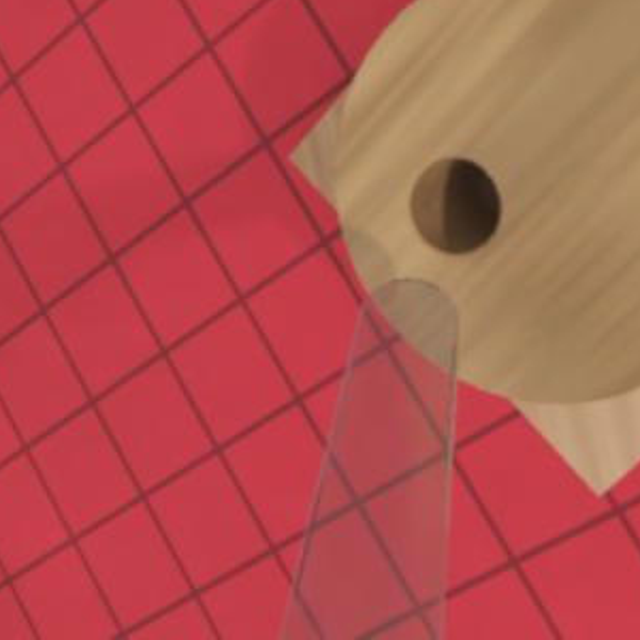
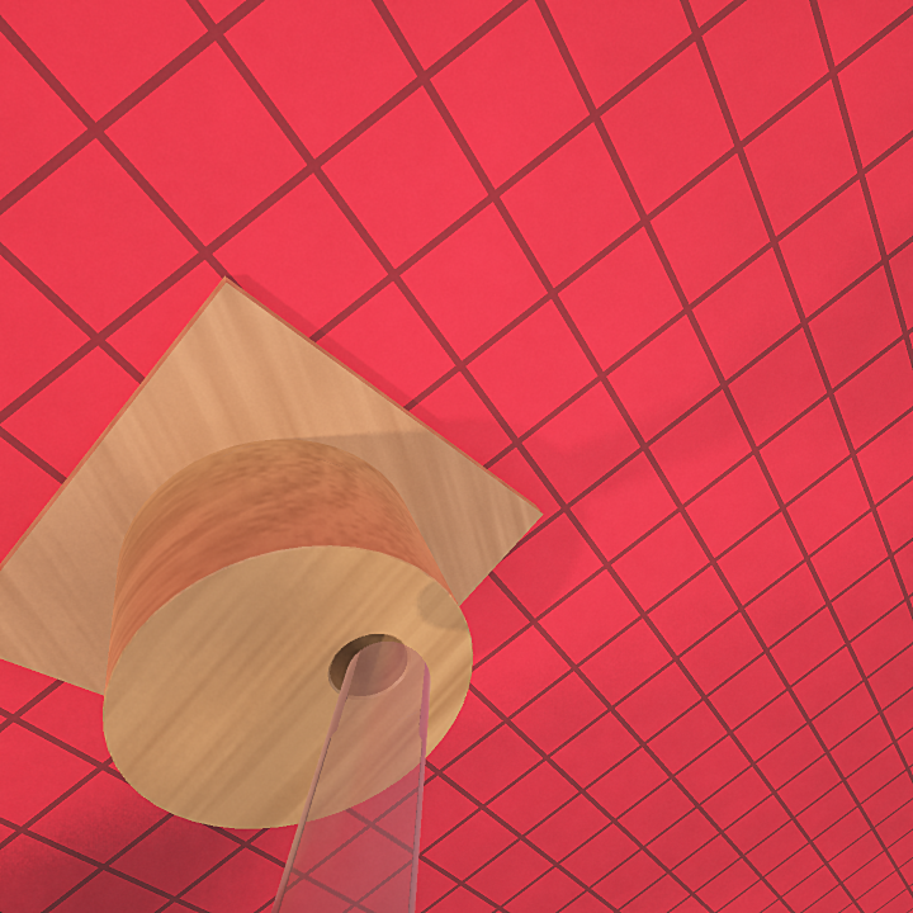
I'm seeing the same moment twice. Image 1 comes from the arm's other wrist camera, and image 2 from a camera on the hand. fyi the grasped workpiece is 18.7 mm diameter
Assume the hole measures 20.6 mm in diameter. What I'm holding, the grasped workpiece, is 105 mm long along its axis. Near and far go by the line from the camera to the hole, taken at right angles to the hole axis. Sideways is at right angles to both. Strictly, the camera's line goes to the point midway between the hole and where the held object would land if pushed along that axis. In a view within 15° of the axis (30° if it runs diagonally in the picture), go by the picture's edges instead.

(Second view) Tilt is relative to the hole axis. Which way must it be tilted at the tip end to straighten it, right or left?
left
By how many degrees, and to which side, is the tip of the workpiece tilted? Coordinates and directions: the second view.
14° to the right
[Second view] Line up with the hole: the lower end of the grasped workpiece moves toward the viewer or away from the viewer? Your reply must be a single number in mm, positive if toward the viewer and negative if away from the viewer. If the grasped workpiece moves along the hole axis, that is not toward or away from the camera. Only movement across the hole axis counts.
-17.7
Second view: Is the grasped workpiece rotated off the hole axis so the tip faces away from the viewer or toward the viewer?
Away
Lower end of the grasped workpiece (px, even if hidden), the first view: [409, 319]
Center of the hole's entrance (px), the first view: [453, 206]
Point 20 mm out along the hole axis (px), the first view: [416, 220]
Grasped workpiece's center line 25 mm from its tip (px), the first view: [396, 407]
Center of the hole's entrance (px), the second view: [370, 667]
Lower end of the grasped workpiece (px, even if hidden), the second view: [388, 679]
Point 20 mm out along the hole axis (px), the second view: [388, 724]
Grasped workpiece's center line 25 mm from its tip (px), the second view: [376, 741]
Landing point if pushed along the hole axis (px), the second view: [365, 612]
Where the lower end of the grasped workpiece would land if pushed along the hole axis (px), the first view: [454, 290]
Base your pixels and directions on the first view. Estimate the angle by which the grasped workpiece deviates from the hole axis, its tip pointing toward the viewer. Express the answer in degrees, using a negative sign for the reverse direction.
-7
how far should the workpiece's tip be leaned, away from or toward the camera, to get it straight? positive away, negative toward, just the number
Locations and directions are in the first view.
-7°
